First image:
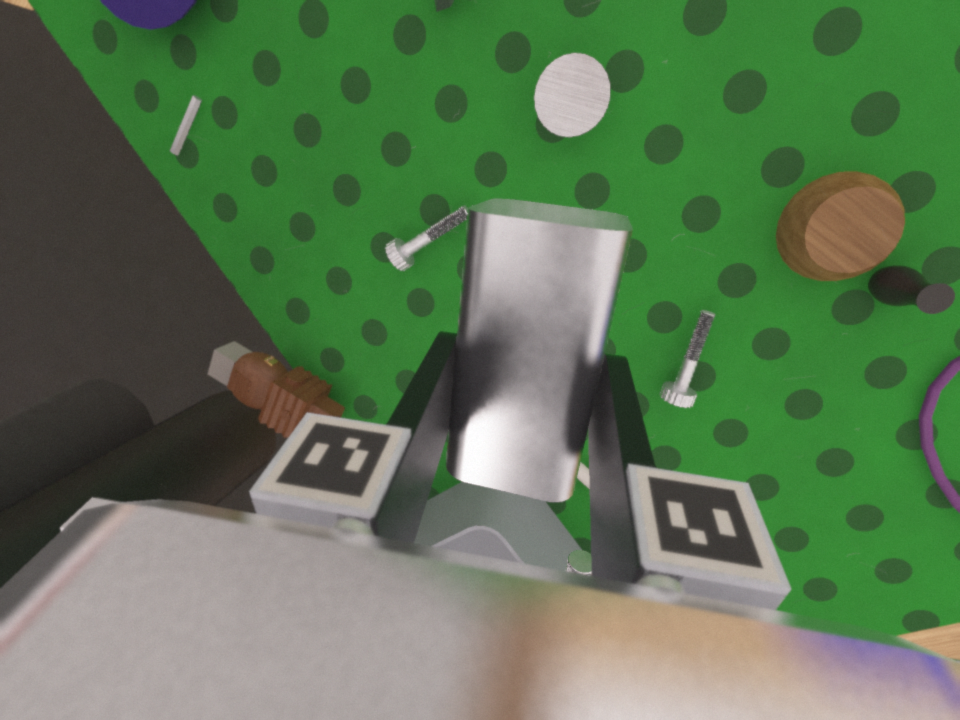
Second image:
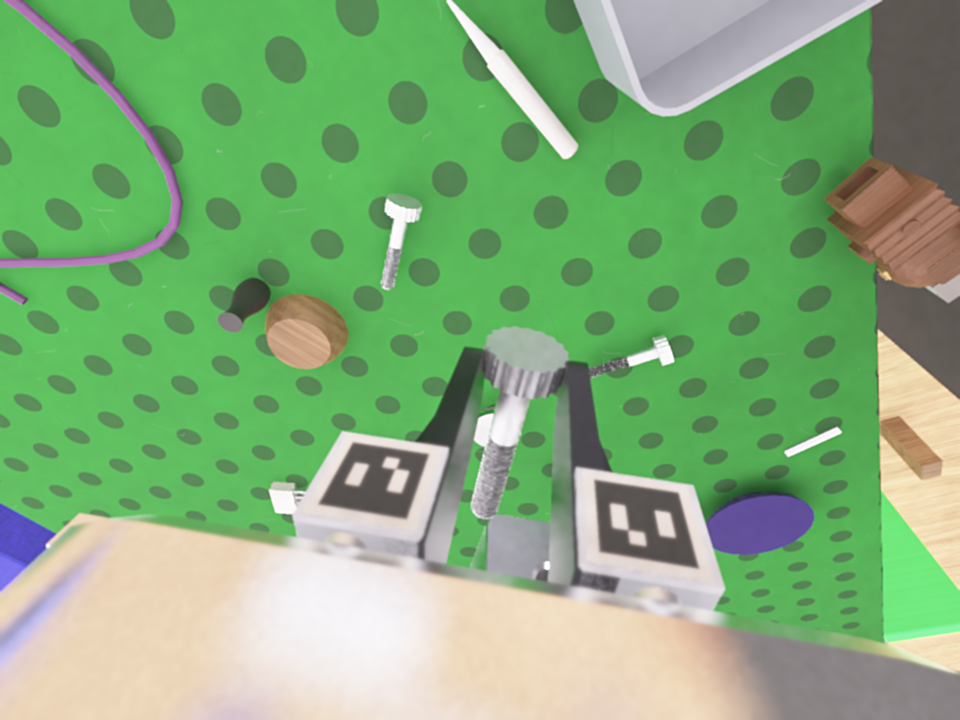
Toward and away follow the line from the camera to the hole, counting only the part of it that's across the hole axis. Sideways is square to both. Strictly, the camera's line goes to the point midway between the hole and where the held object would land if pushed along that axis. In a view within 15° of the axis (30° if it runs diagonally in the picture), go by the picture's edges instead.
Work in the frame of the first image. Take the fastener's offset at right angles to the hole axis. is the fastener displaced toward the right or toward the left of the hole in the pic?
toward the right
